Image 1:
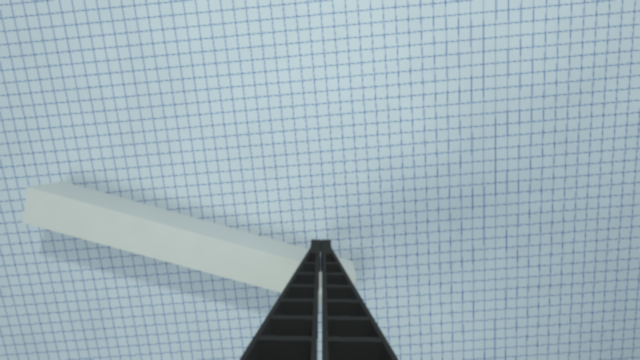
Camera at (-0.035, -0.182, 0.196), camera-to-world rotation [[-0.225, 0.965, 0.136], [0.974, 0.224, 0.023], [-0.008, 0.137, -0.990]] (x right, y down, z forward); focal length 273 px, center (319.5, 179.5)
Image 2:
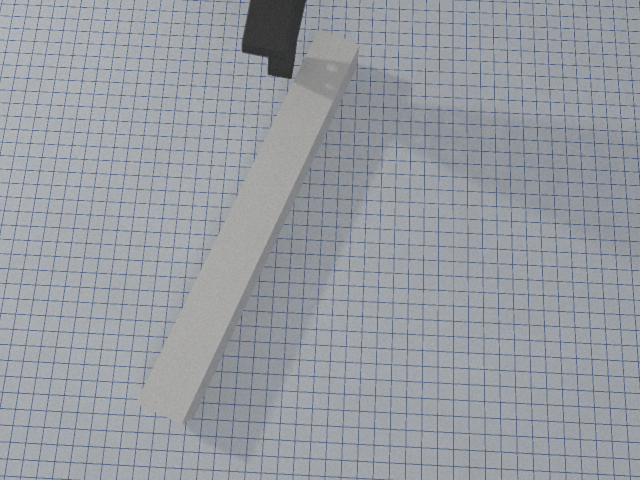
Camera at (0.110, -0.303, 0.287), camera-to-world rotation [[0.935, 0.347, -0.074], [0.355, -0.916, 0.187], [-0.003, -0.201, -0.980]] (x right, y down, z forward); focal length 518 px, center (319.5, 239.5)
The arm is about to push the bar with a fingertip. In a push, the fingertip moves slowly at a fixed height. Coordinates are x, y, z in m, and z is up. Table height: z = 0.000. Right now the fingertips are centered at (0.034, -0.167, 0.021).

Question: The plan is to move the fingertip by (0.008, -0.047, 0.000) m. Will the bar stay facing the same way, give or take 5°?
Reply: Yes

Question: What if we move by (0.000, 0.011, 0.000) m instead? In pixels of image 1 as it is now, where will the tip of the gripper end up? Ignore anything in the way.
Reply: (337, 252)

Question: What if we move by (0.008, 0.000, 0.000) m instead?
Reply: (318, 258)

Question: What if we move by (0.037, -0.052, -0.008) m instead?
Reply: (238, 276)
